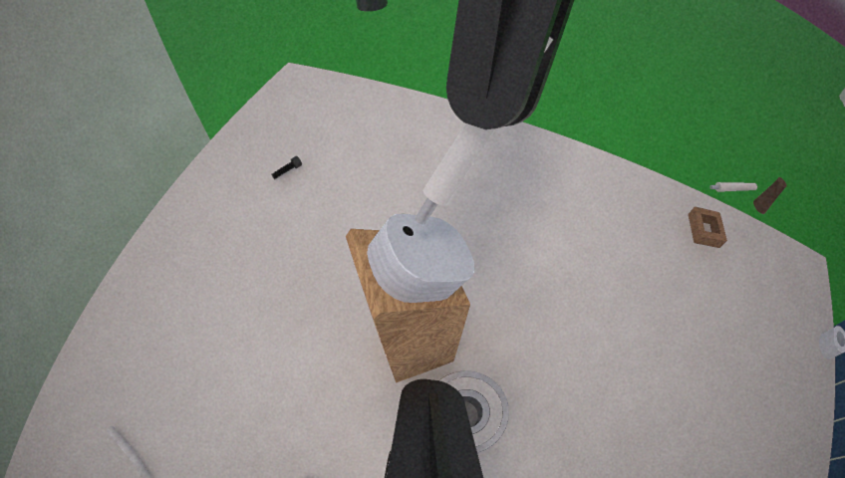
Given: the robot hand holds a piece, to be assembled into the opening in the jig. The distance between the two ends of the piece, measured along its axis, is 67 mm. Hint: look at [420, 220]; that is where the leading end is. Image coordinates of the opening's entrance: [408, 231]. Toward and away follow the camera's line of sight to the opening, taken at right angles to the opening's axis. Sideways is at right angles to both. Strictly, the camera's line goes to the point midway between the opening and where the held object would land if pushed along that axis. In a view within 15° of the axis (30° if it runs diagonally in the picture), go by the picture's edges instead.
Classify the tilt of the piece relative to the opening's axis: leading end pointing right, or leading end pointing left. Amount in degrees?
6° right
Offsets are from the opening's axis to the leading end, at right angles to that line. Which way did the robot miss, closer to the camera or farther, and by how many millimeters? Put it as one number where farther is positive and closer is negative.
-4.9 mm
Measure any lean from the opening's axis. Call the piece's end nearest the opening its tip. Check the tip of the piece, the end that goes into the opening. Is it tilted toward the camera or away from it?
Toward the camera
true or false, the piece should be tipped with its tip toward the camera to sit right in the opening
false
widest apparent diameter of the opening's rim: 13 px
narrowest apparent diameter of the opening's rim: 8 px
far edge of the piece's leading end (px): [422, 218]
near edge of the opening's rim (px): [405, 234]
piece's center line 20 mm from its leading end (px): [452, 169]
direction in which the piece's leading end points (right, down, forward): [-0.48, 0.72, 0.50]
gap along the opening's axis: 9.8 mm
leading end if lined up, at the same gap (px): [423, 212]
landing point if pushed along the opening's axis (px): [404, 239]
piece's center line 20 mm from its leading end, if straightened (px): [456, 176]
